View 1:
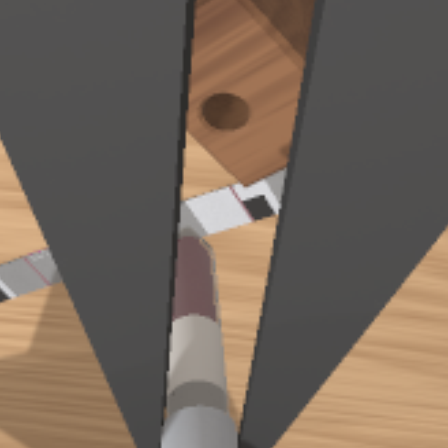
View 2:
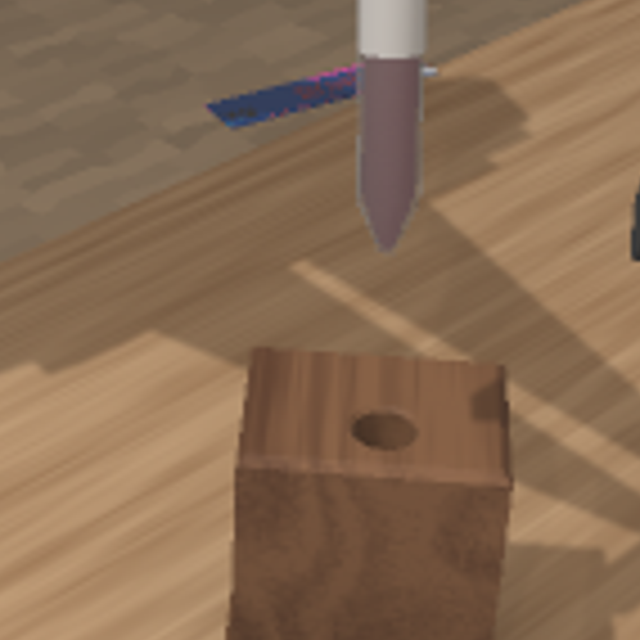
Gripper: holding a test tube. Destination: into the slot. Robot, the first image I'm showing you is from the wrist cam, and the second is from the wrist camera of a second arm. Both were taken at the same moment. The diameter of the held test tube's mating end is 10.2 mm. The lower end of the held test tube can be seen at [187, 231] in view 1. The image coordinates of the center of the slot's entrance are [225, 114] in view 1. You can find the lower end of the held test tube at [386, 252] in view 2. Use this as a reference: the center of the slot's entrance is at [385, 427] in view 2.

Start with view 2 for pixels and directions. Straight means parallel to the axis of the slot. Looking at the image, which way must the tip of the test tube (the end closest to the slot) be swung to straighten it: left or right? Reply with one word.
left
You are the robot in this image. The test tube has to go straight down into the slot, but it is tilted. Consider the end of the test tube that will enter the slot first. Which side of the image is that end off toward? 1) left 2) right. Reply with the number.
2
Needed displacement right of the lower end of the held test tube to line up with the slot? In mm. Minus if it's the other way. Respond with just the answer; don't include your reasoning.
2.1
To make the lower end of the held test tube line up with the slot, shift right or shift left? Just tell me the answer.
right
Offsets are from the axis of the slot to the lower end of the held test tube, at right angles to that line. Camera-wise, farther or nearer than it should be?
Nearer
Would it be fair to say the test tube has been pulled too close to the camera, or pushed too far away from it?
pulled
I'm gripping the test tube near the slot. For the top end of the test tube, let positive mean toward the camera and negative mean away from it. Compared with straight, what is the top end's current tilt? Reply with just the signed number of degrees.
-13.3
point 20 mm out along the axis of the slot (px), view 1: [217, 170]
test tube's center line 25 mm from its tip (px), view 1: [191, 308]
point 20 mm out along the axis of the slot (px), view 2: [392, 332]
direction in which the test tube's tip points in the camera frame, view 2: [0.01, 0.94, 0.33]
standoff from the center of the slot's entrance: 38.4 mm
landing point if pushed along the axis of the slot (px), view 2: [371, 440]
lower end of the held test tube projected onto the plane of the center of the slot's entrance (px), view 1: [206, 116]
